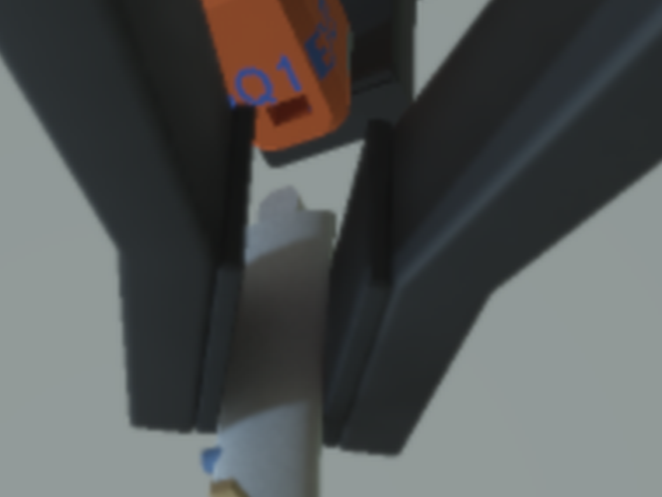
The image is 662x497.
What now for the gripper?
Move the grasped fitting 3.8 mm nearer to the camera. Then slide it straight in.

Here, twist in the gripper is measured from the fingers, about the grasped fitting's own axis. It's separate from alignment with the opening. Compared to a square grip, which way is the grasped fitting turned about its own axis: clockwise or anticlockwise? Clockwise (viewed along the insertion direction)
Anticlockwise

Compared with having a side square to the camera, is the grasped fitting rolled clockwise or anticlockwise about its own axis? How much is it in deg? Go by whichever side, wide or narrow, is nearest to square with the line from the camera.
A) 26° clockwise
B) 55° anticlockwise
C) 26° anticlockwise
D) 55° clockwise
C

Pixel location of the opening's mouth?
(289, 110)

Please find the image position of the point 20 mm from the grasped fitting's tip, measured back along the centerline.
(276, 312)

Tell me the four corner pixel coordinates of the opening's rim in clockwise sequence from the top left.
(264, 108), (304, 93), (314, 113), (274, 127)

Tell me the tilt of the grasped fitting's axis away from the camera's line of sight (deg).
44°

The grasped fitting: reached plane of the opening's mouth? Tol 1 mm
No

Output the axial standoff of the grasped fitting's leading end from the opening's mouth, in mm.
10.6 mm

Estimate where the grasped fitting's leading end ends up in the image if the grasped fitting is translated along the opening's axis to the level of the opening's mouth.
(287, 134)

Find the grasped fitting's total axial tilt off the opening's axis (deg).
0°
